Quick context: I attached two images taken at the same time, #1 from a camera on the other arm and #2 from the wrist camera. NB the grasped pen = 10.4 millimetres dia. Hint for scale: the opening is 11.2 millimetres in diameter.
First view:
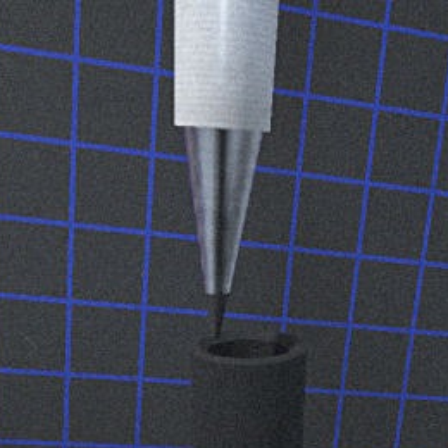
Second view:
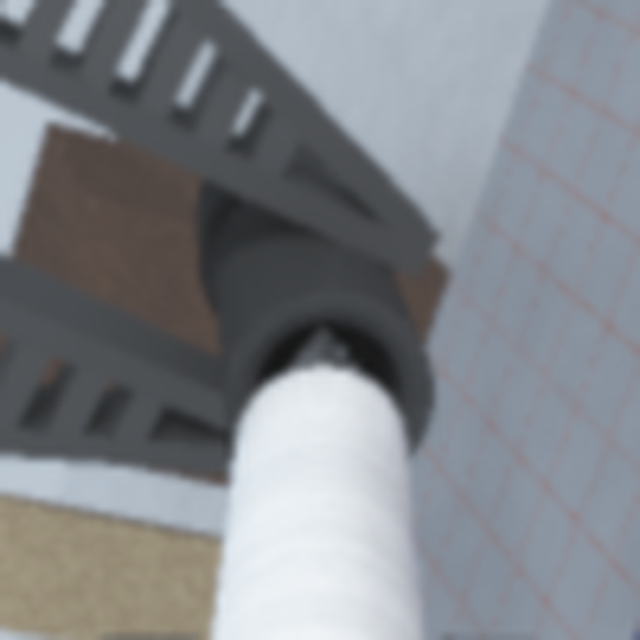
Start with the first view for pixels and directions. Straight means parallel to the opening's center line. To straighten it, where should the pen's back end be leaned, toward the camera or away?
It should be leaned away from the camera.

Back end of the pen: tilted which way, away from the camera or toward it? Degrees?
Toward the camera, 3°

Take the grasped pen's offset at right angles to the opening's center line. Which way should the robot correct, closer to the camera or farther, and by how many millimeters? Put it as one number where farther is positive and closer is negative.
+2.8 mm

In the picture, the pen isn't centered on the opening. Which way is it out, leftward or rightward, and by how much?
Leftward, 4.3 mm

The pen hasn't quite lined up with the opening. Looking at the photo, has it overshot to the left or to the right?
It has overshot to the left.

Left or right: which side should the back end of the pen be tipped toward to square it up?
Left
